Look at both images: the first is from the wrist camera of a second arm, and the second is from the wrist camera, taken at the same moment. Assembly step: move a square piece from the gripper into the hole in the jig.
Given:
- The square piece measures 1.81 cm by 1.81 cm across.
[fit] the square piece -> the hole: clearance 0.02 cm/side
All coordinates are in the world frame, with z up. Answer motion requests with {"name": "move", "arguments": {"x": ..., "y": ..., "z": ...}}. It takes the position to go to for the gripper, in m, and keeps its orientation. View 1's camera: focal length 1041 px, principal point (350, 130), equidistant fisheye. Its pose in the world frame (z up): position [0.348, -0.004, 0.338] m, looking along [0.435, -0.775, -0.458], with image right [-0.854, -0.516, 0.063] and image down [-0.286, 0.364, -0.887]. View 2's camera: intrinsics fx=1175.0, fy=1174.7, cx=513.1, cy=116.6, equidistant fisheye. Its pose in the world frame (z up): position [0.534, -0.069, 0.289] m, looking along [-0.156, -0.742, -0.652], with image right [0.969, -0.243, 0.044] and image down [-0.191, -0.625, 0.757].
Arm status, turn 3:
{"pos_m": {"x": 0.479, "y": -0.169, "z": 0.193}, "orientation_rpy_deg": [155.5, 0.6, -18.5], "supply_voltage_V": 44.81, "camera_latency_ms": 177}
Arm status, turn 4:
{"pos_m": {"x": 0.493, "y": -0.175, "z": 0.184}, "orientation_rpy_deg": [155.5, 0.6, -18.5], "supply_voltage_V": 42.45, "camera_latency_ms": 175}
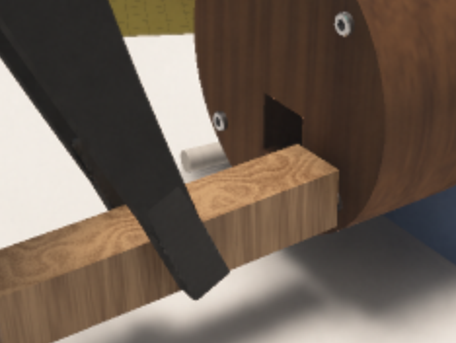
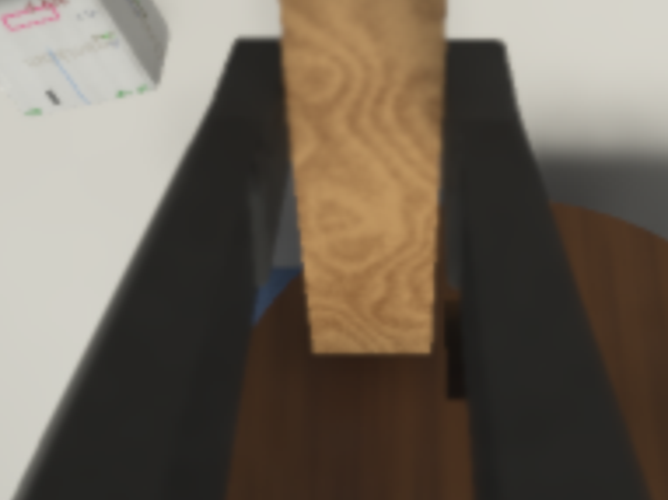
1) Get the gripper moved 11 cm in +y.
{"name": "move", "arguments": {"x": 0.493, "y": -0.065, "z": 0.184}}

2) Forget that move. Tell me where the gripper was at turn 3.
{"x": 0.479, "y": -0.169, "z": 0.193}

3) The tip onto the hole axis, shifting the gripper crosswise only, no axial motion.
{"name": "move", "arguments": {"x": 0.513, "y": -0.182, "z": 0.190}}
